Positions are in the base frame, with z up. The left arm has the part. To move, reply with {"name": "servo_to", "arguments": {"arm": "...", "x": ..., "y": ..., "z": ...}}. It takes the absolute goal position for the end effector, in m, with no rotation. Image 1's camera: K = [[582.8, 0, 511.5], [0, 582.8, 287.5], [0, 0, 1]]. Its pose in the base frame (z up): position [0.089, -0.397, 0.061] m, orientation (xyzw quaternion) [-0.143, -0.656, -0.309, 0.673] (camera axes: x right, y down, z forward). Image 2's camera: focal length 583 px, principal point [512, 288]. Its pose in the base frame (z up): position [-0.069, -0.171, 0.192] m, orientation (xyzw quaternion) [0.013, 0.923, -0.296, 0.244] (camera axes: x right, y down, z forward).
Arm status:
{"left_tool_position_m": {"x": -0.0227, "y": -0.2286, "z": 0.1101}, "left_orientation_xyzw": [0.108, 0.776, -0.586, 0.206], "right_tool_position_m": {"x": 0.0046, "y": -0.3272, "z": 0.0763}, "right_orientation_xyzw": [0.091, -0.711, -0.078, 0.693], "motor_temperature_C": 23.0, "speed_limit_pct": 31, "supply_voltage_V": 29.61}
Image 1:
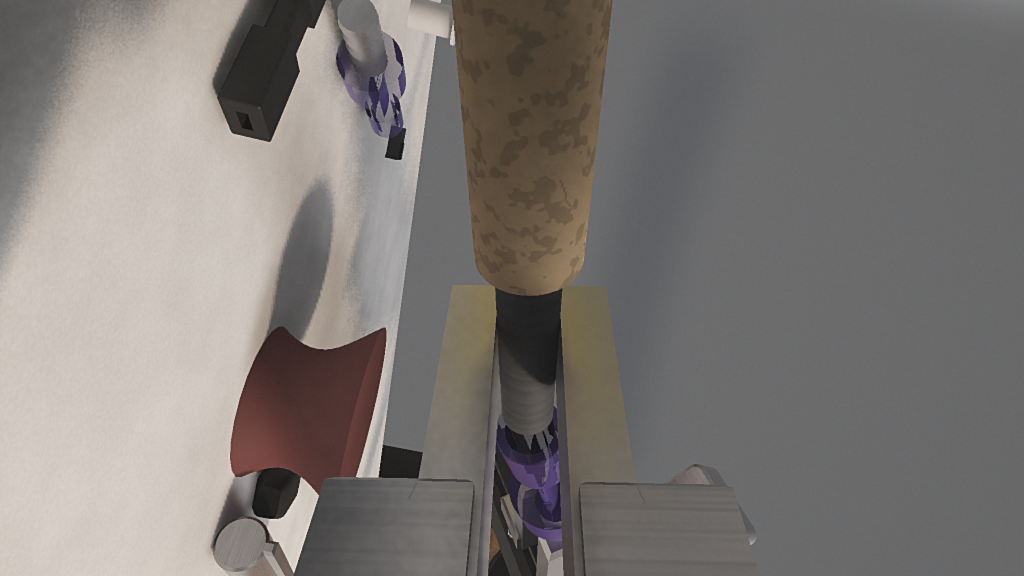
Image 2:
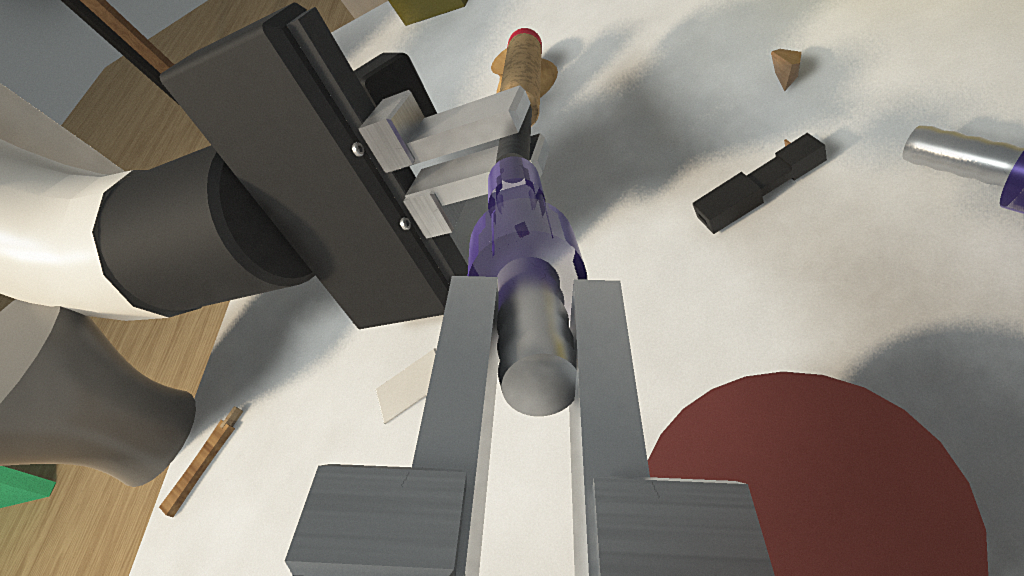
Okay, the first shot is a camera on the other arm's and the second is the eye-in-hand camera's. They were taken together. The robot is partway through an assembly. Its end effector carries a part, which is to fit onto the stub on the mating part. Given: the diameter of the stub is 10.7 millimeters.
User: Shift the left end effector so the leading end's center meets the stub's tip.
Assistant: {"name": "servo_to", "arguments": {"arm": "left", "x": -0.0193, "y": -0.2382, "z": 0.1073}}
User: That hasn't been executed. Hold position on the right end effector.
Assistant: {"name": "servo_to", "arguments": {"arm": "right", "x": 0.0046, "y": -0.3272, "z": 0.0763}}
